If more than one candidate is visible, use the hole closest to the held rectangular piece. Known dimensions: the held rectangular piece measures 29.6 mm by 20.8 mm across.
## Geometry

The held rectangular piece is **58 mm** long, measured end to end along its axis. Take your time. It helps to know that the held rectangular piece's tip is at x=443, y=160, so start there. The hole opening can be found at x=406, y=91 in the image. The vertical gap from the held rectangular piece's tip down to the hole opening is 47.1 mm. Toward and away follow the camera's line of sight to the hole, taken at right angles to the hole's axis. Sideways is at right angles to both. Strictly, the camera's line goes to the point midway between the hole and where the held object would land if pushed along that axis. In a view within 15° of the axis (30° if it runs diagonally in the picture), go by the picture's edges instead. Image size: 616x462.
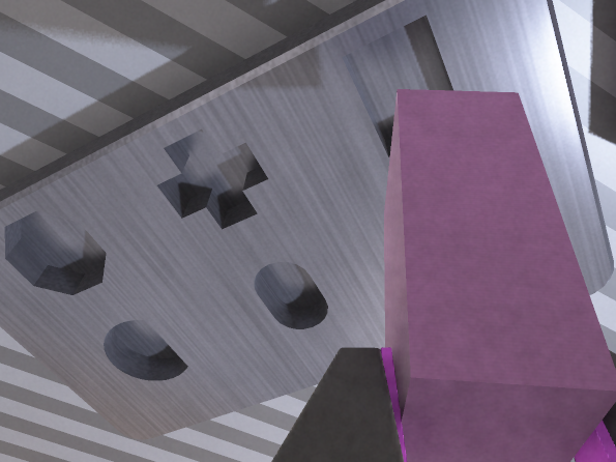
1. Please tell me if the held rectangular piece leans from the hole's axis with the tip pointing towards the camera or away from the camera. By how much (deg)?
Towards, 7°
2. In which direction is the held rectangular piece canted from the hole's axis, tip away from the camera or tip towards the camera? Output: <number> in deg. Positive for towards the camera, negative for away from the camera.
7
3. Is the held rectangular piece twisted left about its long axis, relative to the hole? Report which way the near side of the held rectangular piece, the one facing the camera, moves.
No
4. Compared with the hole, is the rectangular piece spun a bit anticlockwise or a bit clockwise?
clockwise
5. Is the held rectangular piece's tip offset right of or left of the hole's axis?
Right
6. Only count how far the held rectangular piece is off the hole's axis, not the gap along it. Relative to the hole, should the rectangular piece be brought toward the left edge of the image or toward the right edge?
It should be brought toward the left edge.
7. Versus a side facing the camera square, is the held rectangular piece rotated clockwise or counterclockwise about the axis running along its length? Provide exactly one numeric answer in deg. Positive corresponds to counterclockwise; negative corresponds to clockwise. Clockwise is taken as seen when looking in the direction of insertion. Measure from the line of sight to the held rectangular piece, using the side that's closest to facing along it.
-15
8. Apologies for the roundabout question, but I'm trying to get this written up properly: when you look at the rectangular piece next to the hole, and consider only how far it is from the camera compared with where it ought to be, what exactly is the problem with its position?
It's too close to the camera
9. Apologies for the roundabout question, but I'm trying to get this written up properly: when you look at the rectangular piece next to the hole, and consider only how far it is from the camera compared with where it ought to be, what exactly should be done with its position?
Move it farther from the camera
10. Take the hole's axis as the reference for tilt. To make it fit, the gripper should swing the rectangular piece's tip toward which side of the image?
Left
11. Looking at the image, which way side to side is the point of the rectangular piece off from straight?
Right
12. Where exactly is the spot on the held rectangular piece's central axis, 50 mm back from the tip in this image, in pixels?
x=476, y=391
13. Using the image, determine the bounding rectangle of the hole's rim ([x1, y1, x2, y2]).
[341, 14, 465, 157]
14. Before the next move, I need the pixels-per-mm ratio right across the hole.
3.9
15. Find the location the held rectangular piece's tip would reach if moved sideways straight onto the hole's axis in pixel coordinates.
x=435, y=174
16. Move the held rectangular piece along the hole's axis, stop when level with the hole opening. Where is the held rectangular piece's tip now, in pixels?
x=411, y=79
